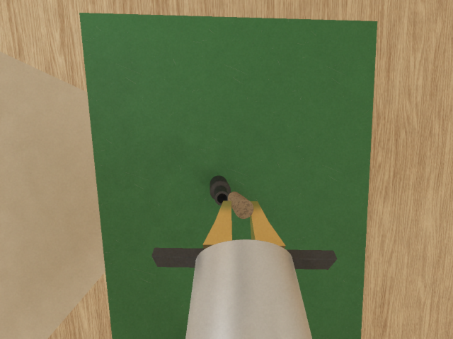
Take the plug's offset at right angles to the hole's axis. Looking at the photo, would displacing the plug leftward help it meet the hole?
Yes
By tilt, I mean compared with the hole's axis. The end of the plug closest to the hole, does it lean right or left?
It leans left.
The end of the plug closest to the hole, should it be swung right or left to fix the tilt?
It should be swung right.
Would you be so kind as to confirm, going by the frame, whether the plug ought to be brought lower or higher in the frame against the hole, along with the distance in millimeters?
Lower, 22.8 mm
